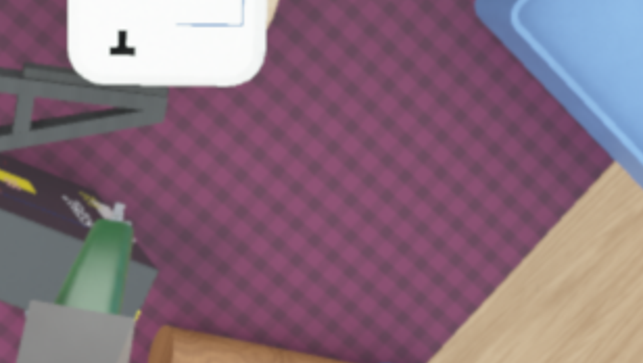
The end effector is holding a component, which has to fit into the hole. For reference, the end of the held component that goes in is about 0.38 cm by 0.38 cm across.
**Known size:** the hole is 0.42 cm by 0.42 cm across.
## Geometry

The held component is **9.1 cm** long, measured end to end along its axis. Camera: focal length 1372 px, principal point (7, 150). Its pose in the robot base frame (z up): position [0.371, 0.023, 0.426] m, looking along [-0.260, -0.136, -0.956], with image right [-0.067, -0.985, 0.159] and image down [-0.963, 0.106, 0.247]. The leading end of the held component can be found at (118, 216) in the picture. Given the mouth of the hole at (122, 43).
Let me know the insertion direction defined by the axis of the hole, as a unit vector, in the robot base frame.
[0.00, -0.31, -0.95]
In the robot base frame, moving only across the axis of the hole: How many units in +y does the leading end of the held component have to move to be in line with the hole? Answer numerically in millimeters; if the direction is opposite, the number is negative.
0
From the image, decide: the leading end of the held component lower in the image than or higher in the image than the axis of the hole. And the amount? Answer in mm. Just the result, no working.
lower, 22 mm
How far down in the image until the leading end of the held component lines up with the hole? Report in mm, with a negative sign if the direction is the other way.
-22
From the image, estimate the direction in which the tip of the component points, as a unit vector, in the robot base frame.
[-0.05, -0.32, -0.95]
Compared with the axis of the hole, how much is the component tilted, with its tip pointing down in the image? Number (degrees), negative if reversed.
+3
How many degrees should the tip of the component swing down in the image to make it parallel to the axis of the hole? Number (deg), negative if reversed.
-3
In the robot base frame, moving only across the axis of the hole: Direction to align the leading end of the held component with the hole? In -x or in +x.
+x
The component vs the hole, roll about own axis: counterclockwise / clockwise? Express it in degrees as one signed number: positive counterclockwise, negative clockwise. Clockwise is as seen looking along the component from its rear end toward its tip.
-8
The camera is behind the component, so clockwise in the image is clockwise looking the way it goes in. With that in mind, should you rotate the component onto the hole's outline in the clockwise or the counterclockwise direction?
Rotate it in the counterclockwise direction.
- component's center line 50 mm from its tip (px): (78, 337)
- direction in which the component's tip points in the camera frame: [0.17, -0.22, 0.96]
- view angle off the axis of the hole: 12°
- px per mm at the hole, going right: 6.6
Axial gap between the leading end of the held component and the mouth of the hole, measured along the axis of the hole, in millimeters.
Hard to tell from nearly end-on: about 1 to 23 mm. A look from the side would help.
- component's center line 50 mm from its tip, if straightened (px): (85, 357)
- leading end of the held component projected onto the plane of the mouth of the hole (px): (126, 182)
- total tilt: 3°
